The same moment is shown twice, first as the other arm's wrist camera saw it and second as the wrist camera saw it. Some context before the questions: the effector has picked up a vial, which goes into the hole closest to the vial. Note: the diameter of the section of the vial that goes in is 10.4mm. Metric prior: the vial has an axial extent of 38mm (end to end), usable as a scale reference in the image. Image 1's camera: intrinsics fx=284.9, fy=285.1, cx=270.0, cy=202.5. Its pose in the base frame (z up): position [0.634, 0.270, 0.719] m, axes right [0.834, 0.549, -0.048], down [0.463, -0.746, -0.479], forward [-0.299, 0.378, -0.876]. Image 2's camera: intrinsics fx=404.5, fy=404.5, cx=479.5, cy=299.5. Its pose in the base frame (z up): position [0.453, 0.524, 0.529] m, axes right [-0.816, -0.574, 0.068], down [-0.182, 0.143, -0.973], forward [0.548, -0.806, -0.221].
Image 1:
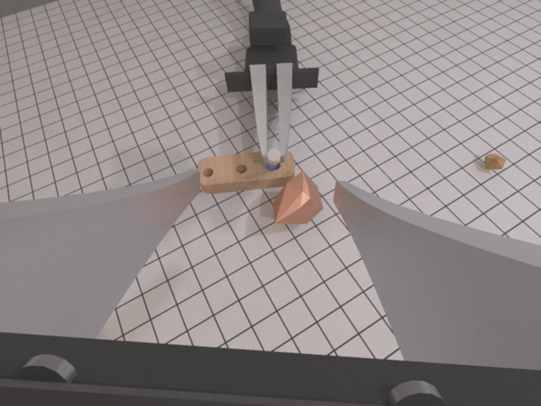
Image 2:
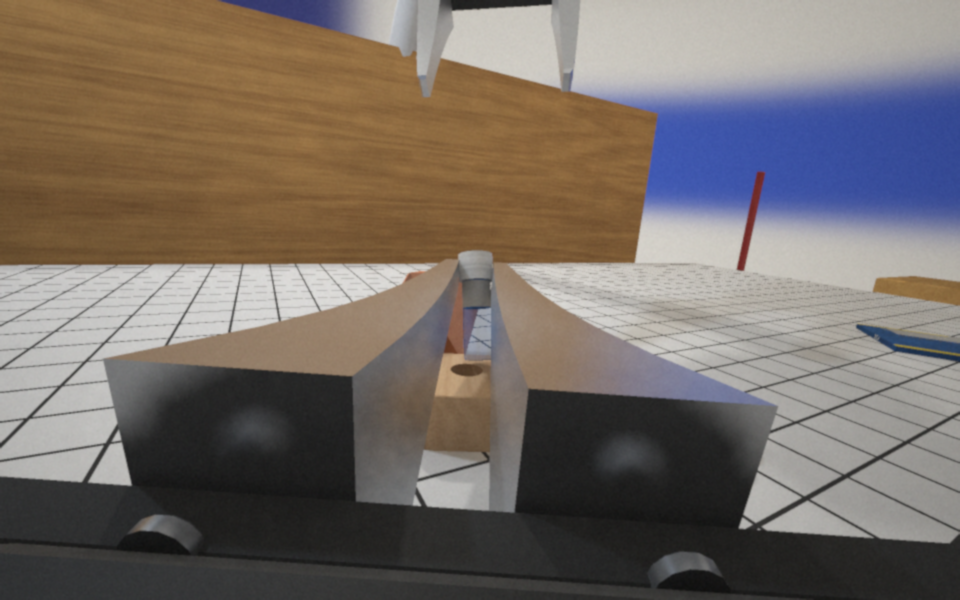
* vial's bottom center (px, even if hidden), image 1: (271, 166)
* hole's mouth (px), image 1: (275, 165)
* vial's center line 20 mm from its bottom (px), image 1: (272, 160)
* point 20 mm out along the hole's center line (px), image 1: (274, 153)
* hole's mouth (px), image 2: (466, 369)
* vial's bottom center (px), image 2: (478, 360)
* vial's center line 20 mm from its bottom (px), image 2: (476, 304)
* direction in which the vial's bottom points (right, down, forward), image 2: [0.03, 0.99, -0.13]
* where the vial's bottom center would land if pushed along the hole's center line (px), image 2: (478, 367)
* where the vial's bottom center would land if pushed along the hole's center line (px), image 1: (271, 168)
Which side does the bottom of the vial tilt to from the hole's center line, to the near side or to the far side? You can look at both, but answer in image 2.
near side
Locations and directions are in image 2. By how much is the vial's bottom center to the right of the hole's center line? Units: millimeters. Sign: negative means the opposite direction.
4.0
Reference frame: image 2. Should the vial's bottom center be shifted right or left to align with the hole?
left
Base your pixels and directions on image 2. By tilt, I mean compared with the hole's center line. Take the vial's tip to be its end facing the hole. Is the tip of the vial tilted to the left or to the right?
The tip is tilted to the right.
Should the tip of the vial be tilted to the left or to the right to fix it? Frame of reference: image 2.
The tip should be tilted to the left.
